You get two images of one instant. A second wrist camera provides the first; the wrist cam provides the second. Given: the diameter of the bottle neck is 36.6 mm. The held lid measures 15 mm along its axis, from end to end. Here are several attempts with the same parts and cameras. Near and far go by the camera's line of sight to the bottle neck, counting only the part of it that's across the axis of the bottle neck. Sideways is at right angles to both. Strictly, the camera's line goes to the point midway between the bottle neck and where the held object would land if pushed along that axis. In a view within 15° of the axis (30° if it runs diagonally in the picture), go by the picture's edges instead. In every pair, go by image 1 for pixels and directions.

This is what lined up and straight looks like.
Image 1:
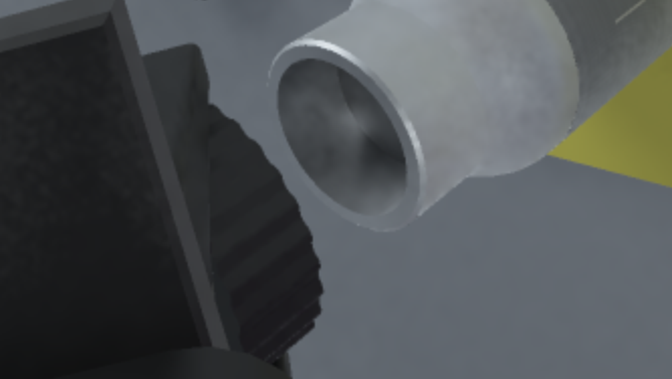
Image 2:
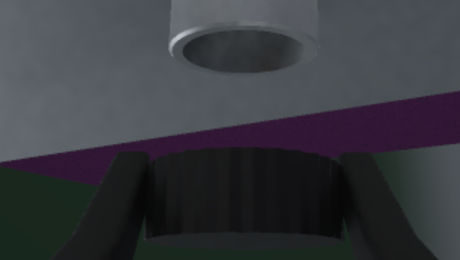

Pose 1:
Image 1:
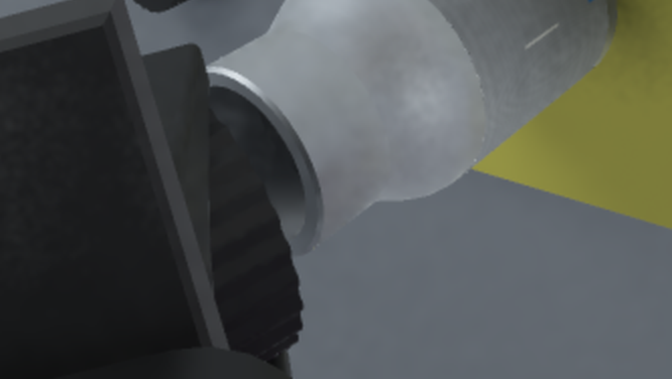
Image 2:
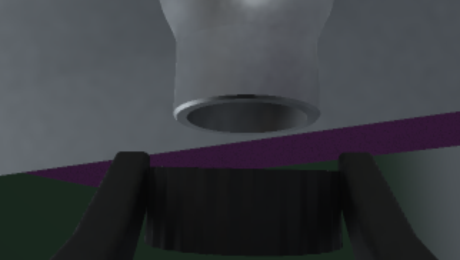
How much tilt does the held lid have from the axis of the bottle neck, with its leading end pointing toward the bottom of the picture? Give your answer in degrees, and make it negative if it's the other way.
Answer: 6
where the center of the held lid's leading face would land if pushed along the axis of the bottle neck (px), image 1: x=286, y=174

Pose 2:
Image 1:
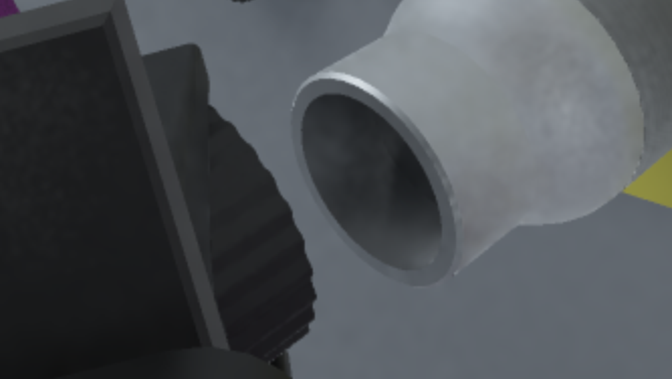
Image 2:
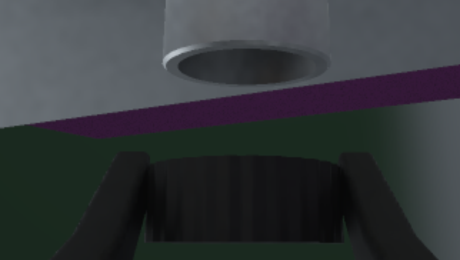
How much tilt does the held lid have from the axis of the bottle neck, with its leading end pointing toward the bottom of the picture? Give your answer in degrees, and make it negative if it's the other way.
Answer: 0
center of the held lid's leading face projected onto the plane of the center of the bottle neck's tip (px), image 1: x=313, y=159

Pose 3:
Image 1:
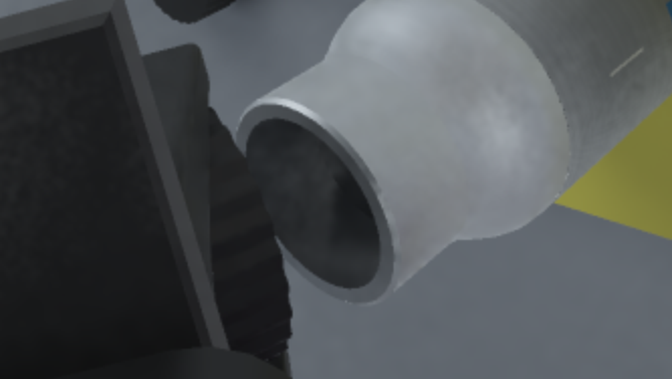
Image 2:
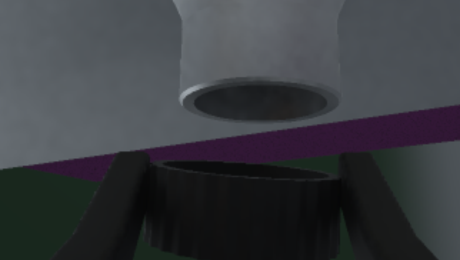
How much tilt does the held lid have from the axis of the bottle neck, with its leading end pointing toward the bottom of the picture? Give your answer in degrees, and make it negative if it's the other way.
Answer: 11
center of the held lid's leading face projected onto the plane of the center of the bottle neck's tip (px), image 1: x=283, y=178

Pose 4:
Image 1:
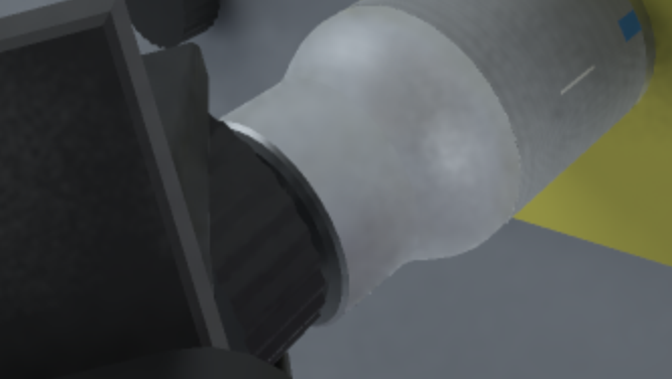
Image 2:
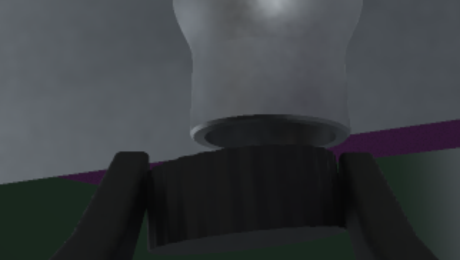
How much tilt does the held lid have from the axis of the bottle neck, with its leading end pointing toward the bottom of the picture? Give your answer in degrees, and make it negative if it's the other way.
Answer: -5
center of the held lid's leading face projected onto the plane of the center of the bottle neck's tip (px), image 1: x=252, y=190
